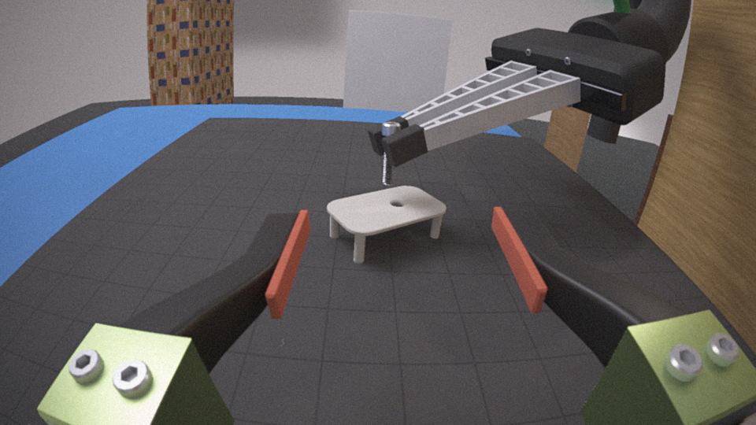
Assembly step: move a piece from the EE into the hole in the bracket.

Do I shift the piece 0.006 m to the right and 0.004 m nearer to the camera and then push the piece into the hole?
No. Swing the piece's tail end 2° to the right and 4° nearer to the camera, pivoting on its leading end. Then make that move, and slide it straight in.

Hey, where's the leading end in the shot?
[388, 183]

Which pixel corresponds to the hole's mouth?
[397, 203]

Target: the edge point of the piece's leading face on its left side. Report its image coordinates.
[382, 183]

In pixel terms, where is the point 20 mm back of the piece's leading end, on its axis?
[390, 147]

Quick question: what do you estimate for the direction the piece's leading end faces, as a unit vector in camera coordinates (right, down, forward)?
[-0.04, 0.91, 0.41]

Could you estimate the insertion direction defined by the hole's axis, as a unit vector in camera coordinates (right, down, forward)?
[-0.08, 0.88, 0.47]

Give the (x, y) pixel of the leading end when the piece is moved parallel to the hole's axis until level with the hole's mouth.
[386, 199]

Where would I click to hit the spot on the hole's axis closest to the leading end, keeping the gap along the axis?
[399, 187]
